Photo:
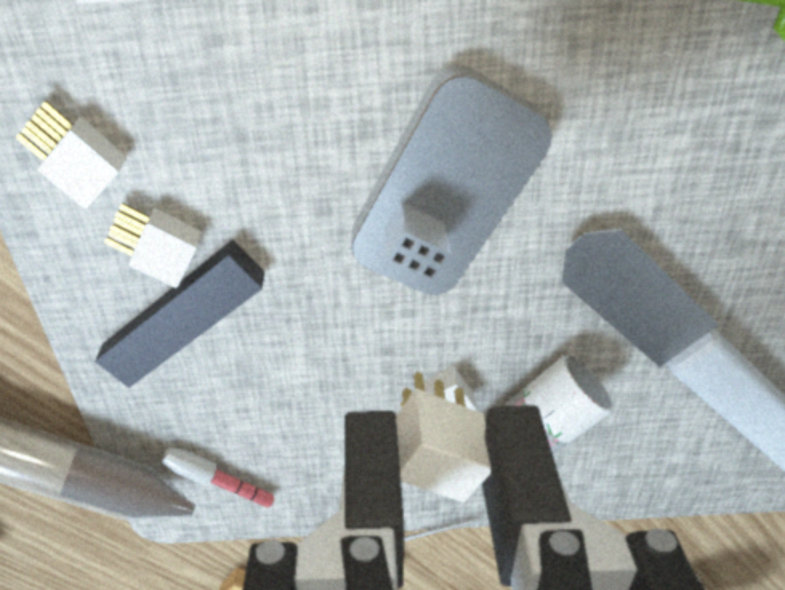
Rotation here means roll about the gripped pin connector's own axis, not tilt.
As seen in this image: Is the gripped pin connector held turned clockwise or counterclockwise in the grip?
Clockwise
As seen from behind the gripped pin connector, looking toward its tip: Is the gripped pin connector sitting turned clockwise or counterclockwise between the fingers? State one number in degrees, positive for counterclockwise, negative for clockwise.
-28
